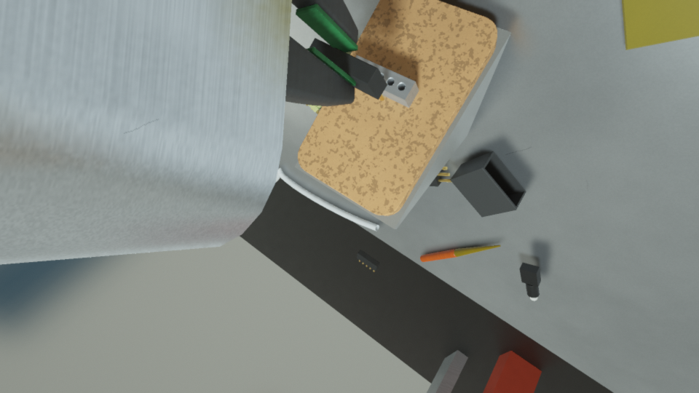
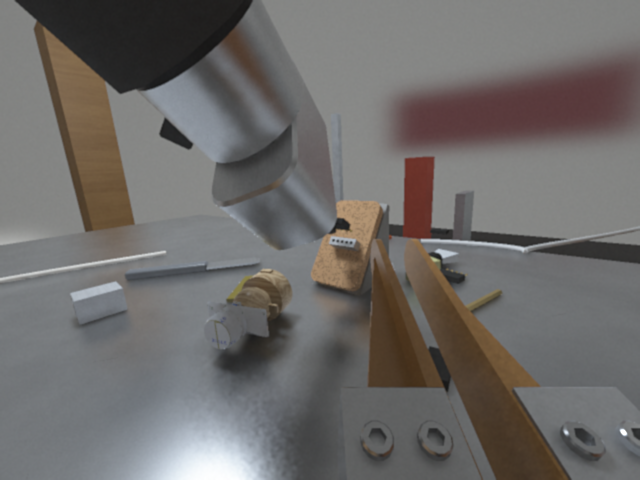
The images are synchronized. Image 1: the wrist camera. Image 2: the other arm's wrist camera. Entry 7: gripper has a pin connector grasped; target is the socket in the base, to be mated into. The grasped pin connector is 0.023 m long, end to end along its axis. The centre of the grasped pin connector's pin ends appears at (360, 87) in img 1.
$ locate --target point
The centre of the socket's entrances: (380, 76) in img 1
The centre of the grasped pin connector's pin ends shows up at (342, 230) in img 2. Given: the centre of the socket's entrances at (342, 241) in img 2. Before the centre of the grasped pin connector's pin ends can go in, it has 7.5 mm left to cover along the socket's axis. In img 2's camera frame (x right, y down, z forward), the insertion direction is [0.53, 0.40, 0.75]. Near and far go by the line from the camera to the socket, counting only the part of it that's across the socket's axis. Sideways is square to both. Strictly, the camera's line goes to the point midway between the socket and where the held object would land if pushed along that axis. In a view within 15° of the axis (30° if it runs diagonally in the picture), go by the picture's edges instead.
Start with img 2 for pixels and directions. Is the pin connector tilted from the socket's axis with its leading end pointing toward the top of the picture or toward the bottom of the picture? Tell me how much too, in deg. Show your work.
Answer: Leading end at (342, 230)
10 mm back along its center line: (337, 225)
If it were straight, that would be at (337, 225)
The difference has a component of 0.2 px toward the bottom of the picture
At about 1.1 px/mm, that's 0.2 / 1.1 = 0.2 mm
Its back end leans asin(0.2 / 10) = 1° that way, so its leading end points toward the top of the picture
Final answer: up, 1°

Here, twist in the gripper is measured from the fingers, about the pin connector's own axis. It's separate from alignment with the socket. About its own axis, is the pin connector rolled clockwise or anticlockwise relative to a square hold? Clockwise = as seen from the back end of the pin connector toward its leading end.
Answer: clockwise
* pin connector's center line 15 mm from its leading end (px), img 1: (348, 70)
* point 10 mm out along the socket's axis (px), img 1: (373, 66)
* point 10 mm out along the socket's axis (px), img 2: (336, 237)
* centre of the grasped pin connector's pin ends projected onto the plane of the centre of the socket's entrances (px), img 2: (346, 233)
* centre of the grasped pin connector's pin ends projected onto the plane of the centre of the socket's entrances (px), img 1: (366, 94)
